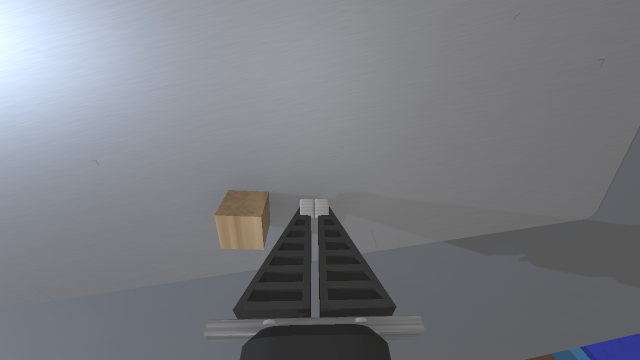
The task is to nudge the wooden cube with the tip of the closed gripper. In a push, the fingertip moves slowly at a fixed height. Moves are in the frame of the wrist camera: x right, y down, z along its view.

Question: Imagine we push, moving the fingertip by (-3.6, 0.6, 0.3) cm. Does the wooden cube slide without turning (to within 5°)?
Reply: Yes
